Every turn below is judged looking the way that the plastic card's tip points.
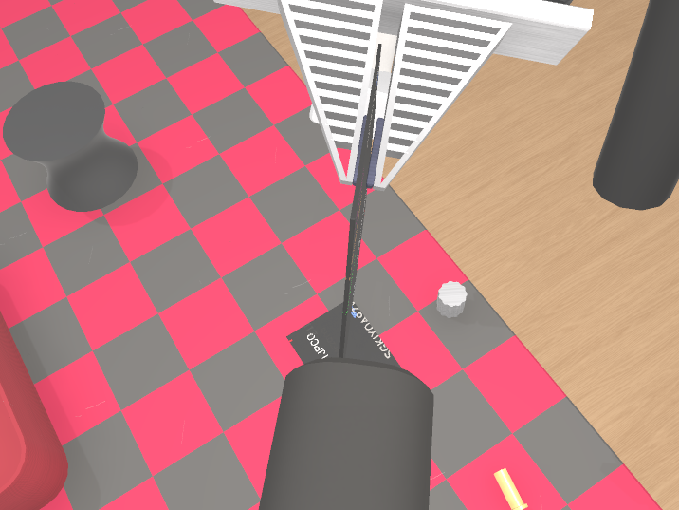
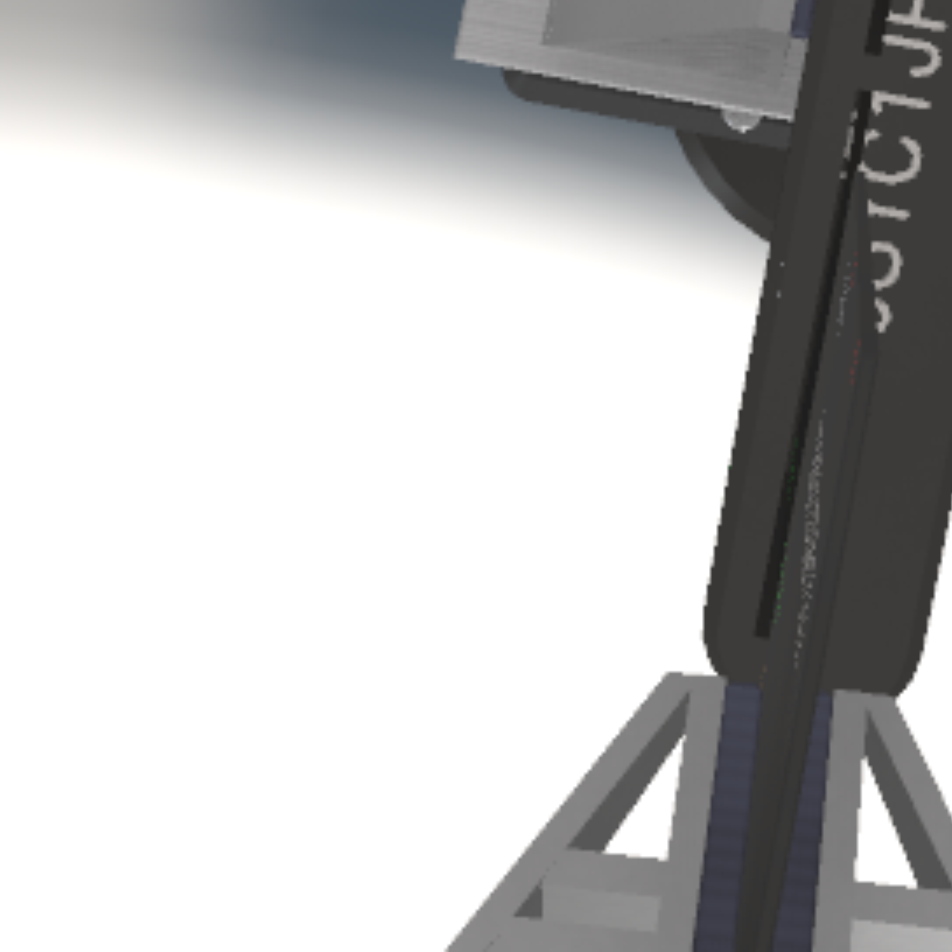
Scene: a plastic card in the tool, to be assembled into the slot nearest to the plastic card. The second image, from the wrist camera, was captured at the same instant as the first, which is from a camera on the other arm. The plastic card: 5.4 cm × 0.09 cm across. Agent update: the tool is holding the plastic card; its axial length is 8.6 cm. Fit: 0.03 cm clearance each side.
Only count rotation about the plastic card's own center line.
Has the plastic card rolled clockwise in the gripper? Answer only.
yes
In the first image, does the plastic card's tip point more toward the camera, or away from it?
toward
